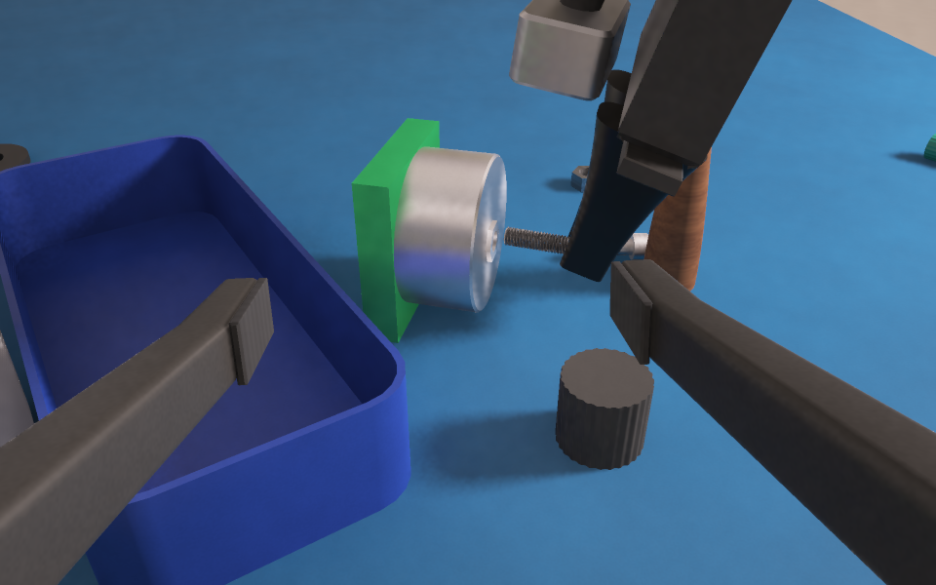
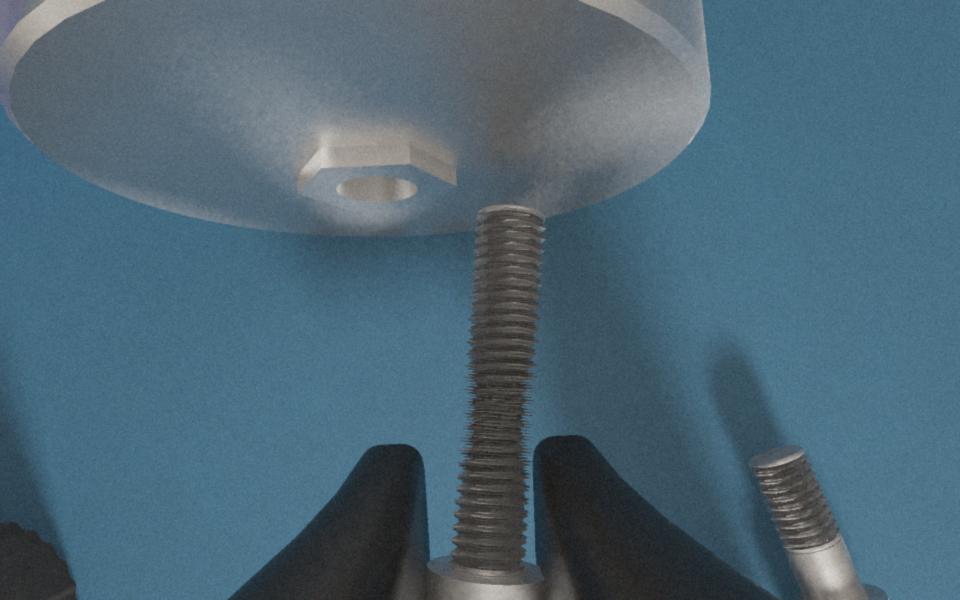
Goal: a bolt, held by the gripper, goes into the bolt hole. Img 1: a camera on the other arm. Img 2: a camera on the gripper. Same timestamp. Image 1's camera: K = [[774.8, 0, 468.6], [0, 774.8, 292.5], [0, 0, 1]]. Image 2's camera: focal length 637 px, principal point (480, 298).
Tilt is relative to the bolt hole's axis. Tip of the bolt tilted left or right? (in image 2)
Right
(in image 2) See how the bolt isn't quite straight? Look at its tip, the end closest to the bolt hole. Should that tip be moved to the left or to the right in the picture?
Left
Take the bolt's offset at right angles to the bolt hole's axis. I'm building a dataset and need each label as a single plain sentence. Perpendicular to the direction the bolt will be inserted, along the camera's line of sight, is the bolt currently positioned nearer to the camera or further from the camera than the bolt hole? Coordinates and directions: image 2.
It is positioned further from the camera.
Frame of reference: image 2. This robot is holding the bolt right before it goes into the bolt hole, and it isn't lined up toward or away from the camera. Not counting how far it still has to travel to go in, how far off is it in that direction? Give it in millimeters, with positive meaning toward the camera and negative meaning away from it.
-4.6 mm
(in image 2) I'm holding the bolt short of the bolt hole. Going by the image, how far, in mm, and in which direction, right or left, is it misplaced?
14.4 mm, right
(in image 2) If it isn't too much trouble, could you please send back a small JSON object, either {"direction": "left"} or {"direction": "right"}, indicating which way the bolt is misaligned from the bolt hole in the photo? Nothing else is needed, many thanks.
{"direction": "right"}
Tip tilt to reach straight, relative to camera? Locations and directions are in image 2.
2° toward the camera.
